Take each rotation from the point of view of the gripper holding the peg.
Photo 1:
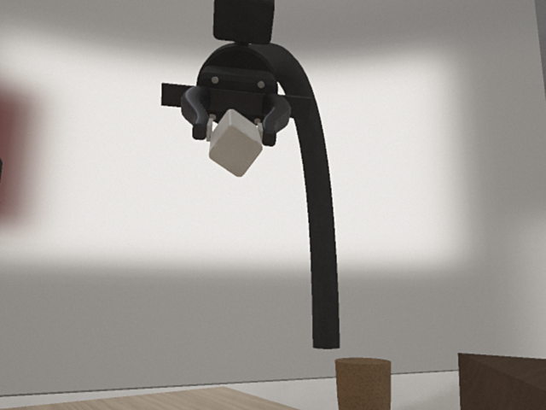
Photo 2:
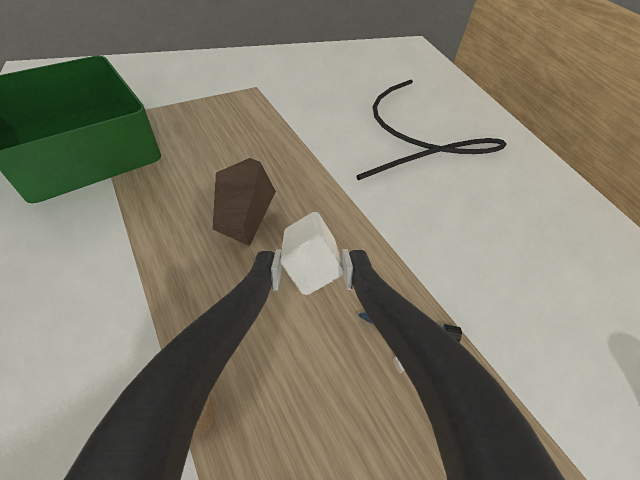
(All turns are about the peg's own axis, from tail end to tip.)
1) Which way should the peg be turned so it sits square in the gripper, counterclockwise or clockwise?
clockwise

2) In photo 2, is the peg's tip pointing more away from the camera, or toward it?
away

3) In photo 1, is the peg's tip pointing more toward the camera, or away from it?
toward
